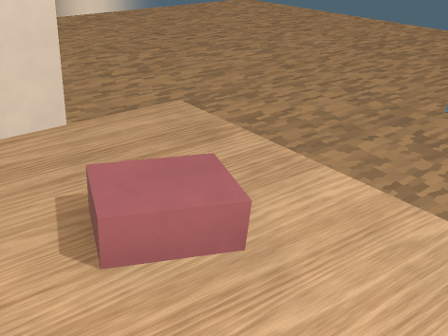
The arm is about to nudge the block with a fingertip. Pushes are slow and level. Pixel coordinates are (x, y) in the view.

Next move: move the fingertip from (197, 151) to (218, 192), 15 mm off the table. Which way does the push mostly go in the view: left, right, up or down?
down

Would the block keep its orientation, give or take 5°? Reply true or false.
false
